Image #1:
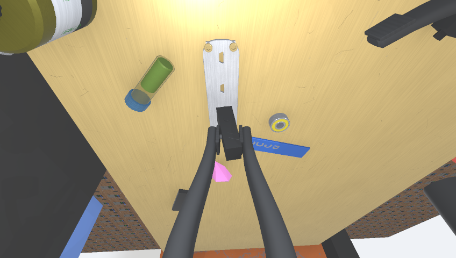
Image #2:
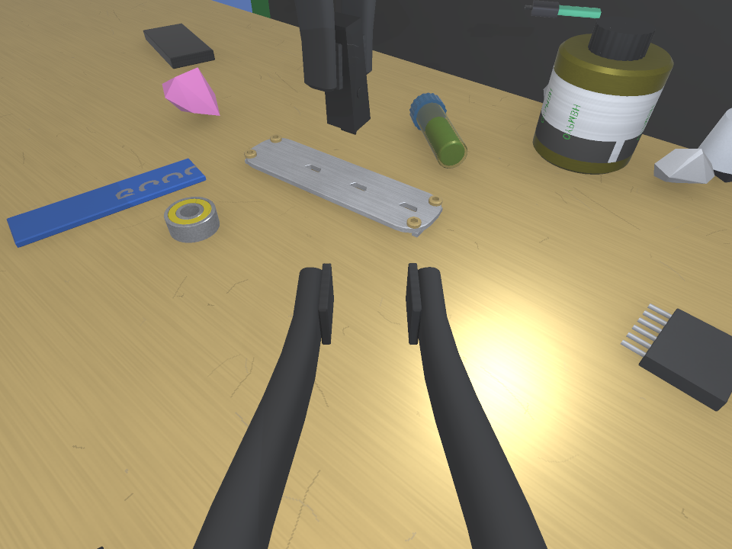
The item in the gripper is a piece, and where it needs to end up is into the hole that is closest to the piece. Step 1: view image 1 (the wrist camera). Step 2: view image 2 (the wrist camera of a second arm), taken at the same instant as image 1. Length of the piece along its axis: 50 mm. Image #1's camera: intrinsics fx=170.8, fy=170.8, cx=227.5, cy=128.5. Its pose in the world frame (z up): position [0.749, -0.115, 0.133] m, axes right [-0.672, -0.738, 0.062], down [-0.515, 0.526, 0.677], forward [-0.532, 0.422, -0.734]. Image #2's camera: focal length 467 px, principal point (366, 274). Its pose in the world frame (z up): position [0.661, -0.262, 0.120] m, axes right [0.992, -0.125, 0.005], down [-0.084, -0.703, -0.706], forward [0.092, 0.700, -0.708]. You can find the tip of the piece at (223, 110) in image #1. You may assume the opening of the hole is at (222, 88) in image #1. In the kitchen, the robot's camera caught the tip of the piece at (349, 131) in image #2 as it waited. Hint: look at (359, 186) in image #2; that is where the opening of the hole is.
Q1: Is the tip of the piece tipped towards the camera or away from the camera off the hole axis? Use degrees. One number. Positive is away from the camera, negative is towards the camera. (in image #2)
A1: 5

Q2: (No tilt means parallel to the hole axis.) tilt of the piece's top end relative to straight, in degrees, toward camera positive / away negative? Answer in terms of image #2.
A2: +5°

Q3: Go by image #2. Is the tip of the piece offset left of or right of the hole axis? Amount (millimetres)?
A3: left, 4.2 mm

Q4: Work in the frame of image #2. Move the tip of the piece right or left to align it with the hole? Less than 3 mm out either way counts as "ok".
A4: right

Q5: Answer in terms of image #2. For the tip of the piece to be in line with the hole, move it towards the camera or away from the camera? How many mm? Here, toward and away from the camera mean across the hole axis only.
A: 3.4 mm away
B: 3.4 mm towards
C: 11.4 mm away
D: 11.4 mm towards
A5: B

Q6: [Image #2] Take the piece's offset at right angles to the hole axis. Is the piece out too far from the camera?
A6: Yes
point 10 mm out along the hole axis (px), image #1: (222, 93)
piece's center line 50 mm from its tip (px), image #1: (233, 153)
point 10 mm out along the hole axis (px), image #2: (358, 169)
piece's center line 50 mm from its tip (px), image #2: (340, 20)
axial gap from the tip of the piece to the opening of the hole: 29.0 mm
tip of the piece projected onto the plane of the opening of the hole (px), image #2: (350, 182)
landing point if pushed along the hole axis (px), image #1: (222, 93)

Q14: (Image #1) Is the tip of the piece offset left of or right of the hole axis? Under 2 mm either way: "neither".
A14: neither
